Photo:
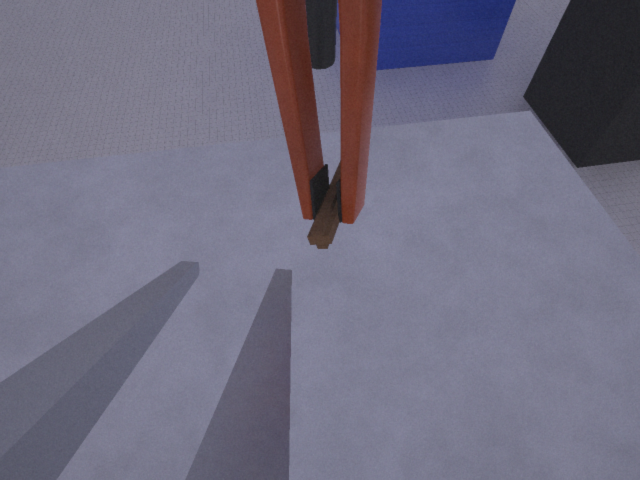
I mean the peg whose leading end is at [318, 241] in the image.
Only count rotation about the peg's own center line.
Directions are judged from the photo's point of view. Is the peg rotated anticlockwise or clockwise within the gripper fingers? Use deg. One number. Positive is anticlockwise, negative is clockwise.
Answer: 10
